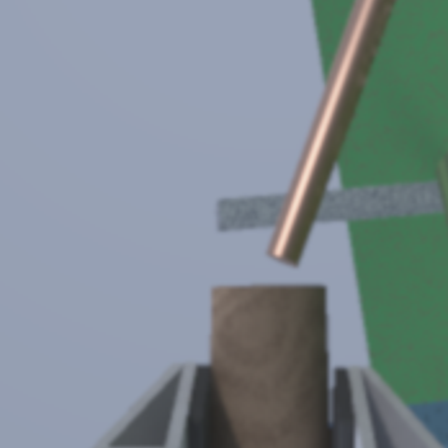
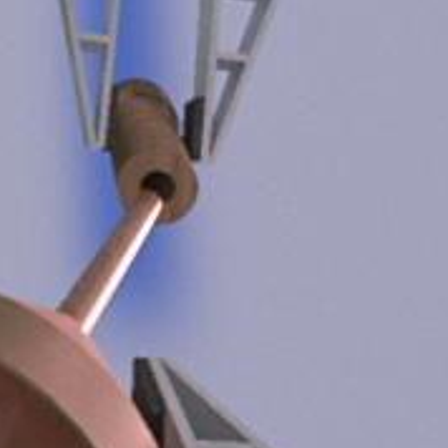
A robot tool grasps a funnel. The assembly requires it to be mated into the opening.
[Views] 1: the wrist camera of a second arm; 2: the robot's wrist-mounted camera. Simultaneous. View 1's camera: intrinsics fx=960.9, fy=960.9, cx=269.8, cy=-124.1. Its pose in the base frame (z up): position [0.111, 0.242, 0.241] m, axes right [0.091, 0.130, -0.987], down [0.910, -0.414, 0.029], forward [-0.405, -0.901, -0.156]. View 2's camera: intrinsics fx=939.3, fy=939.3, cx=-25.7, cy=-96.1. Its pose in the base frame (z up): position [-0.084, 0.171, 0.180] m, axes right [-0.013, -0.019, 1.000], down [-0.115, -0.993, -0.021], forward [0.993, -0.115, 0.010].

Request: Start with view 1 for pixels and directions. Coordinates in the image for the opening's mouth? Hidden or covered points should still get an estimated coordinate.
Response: x=268, y=286
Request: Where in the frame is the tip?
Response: x=281, y=260
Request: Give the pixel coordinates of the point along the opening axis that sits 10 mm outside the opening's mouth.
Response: x=268, y=215
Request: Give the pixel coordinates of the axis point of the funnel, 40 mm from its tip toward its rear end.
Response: x=364, y=30
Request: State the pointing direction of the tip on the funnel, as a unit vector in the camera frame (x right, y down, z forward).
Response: [-0.36, 0.80, -0.48]
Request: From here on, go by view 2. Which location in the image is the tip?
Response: x=148, y=202
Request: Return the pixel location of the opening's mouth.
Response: x=157, y=187
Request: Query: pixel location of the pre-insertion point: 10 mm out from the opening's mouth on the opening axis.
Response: x=163, y=207
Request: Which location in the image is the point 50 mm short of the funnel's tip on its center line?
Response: x=62, y=338
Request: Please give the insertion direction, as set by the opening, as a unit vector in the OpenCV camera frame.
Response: [0.07, -0.12, 0.99]
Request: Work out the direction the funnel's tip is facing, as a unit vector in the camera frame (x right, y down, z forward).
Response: [0.45, -0.16, 0.88]
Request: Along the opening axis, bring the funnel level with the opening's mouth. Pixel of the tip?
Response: x=146, y=194
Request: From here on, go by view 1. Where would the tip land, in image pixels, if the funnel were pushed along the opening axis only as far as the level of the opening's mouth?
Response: x=282, y=286
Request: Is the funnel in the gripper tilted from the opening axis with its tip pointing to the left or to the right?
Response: Left
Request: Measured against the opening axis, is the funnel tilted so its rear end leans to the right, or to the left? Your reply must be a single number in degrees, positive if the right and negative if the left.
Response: 22
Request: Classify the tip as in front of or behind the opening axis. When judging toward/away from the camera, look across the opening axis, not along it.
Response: Behind
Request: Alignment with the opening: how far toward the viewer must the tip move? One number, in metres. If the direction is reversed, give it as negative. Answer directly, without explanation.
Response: 0.002
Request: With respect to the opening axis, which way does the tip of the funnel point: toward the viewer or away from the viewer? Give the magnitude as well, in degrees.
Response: Toward, 6°
